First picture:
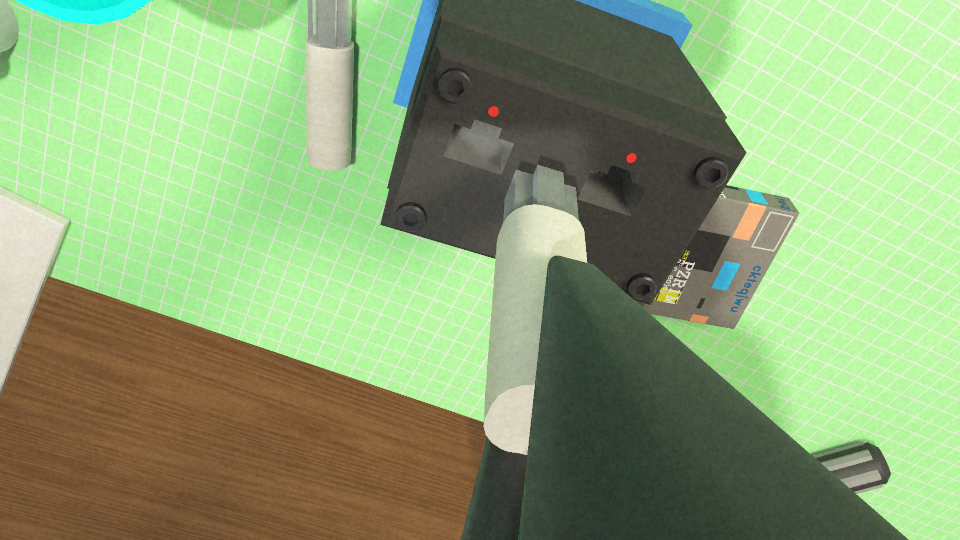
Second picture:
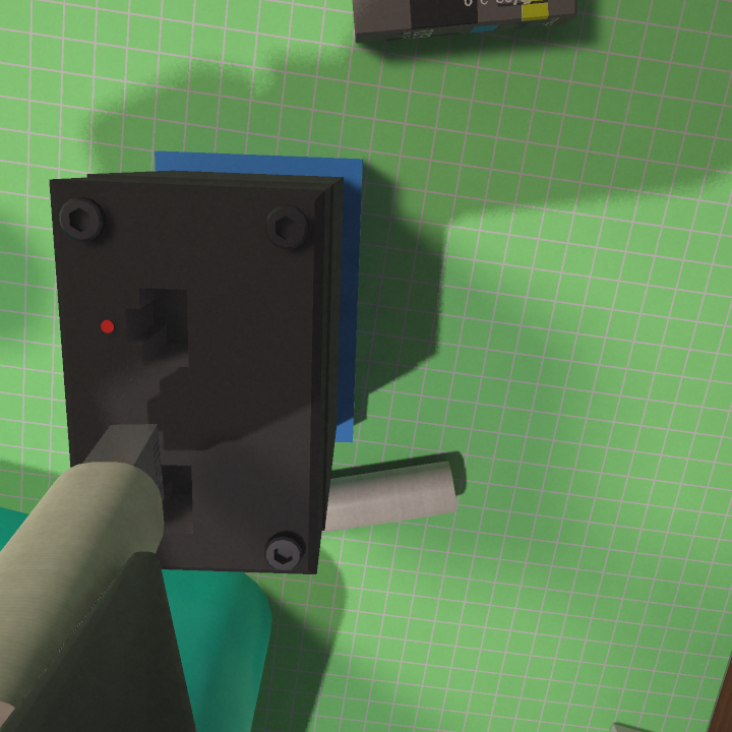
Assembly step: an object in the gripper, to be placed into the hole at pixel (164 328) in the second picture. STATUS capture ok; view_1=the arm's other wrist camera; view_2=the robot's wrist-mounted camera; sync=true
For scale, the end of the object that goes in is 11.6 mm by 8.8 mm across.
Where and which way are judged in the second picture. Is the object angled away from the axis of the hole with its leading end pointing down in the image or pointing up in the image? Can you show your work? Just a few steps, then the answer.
Leading end at [138, 460]
30 mm back along its center line: [70, 579]
If it were straight, that would be at [54, 570]
The difference has a component of 9.0 px down in the image
At about 8.4 px/mm, that's 9.0 / 8.4 = 1.1 mm
Its rear end leans asin(1.1 / 30) = 2° that way, so its leading end points up in the image
=> Up

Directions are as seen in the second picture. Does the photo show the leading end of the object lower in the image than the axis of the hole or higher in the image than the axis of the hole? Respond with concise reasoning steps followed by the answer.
Leading end at [138, 460], hole at [164, 328]
Gap along the axis ≈ 12.0 mm
Pushed straight in, it lands at [160, 431]
Its miss has a component of 103.8 px down in the image
Scale that way ≈ 6.08 px/mm
Offset = 103.8 / 6.08 = 17.1 mm
=> Lower

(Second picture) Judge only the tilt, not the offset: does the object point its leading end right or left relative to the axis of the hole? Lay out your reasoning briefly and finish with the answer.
Leading end at [138, 460]
30 mm back along its center line: [70, 579]
If it were straight, that would be at [54, 570]
The difference has a component of 14.7 px right
At about 9.38 px/mm, that's 14.7 / 9.38 = 1.6 mm
Its rear end leans asin(1.6 / 30) = 3° that way, so its leading end points left
=> Left

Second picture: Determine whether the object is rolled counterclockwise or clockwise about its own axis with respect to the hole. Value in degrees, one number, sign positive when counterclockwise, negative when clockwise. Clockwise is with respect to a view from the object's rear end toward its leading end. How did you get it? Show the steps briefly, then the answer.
Across its leading end, its midline runs from [107, 461] to [168, 460]
Matched to the hole, that would run from [107, 460] to [168, 461]
So it's rolled about 2° counterclockwise
=> 2
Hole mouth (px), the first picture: [612, 193]
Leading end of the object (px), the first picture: [540, 192]
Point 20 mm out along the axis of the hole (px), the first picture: [627, 247]
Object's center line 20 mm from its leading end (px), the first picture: [540, 256]
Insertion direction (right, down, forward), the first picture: [0.02, -0.58, 0.81]
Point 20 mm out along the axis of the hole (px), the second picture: [123, 361]
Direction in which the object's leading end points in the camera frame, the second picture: [-0.05, -0.30, 0.95]
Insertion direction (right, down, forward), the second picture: [0.00, -0.27, 0.96]
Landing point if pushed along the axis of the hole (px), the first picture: [536, 163]

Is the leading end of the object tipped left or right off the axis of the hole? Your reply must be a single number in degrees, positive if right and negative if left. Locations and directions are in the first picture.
3

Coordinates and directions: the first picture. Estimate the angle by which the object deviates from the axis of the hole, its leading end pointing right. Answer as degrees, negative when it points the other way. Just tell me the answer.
3
